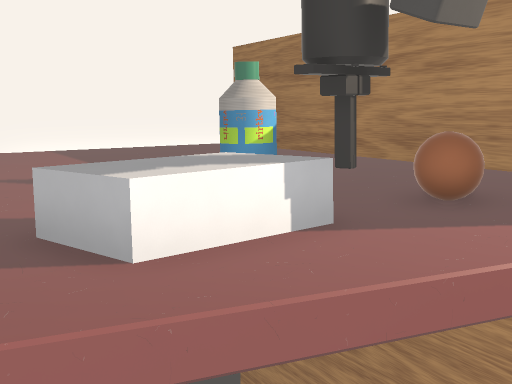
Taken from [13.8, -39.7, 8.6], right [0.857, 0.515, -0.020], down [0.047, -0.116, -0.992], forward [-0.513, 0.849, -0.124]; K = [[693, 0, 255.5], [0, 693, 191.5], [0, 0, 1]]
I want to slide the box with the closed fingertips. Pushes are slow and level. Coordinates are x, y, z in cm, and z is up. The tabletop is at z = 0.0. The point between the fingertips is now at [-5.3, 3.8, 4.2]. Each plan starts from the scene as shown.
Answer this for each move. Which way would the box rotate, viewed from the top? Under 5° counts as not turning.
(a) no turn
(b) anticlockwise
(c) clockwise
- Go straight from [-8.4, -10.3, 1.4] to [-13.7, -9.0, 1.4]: c
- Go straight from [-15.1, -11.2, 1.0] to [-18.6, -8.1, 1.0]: c
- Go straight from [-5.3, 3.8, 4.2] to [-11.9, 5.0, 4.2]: b
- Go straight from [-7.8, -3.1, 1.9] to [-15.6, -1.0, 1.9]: a
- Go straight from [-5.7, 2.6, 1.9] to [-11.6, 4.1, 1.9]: b
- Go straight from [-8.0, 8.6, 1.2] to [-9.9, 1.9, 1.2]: c
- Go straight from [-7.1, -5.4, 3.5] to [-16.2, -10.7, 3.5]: c
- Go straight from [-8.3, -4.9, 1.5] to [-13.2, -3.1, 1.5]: c
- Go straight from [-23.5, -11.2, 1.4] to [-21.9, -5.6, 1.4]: c
